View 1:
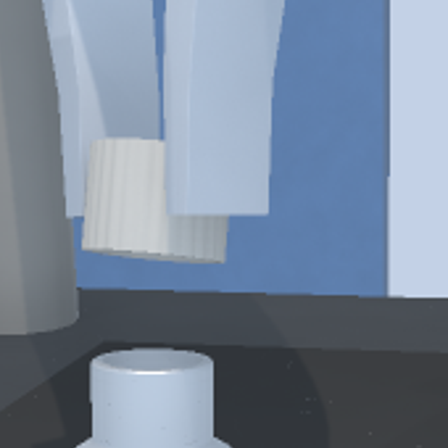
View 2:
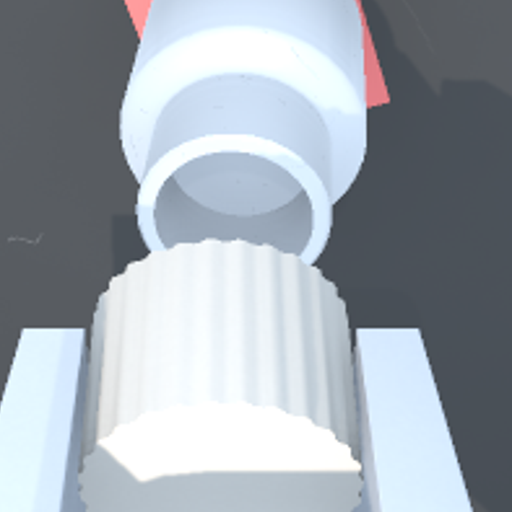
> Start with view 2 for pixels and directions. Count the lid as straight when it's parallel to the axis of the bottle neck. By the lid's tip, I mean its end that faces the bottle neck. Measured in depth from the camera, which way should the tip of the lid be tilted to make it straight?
Away from the camera
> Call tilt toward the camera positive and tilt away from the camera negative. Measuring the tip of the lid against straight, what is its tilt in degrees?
+9°
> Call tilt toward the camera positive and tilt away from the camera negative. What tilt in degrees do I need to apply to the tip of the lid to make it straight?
-9°
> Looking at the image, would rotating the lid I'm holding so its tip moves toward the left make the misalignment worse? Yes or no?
Yes
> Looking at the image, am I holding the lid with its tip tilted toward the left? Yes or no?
Yes
